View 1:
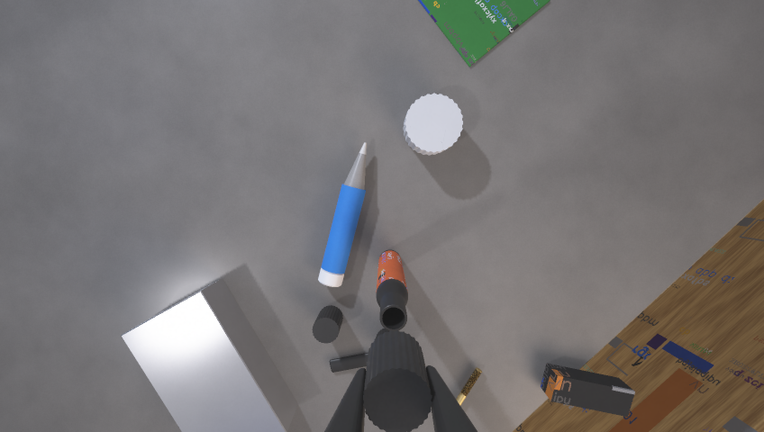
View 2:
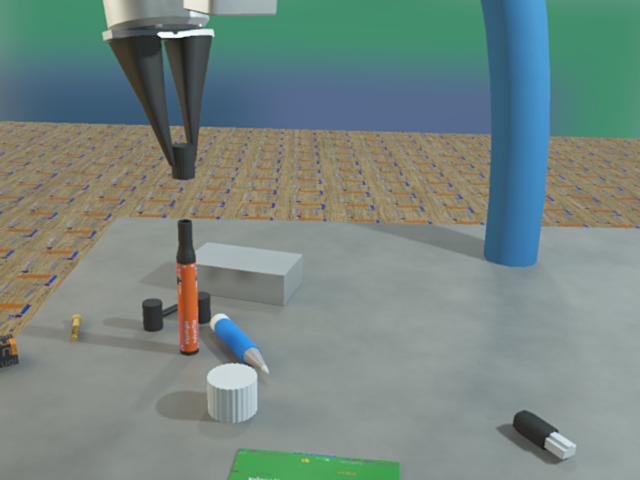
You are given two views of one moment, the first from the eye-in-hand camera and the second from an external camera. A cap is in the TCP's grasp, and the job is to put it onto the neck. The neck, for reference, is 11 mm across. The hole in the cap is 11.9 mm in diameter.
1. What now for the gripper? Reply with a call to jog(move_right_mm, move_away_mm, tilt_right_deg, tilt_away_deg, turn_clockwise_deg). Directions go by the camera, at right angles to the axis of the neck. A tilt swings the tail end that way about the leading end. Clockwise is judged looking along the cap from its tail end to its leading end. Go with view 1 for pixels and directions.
jog(0.2, 0.2, 0, 0, 0)
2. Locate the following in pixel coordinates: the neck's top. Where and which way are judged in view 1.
(393, 318)
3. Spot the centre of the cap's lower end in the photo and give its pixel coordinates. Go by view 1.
(395, 357)
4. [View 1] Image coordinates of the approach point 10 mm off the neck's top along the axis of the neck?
(394, 327)
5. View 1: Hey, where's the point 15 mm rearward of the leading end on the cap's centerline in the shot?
(396, 381)
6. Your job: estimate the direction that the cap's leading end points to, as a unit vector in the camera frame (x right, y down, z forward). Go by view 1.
[0.02, -0.09, 1.00]
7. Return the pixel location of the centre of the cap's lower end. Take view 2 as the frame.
(183, 177)
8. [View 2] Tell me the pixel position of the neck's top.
(184, 221)
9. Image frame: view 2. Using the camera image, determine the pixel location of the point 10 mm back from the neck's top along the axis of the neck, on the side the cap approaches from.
(184, 208)
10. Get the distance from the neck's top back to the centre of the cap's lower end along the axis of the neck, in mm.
35
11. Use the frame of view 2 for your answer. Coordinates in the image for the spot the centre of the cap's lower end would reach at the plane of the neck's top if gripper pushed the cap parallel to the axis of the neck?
(185, 221)
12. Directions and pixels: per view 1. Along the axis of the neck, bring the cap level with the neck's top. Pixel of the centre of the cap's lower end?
(393, 317)
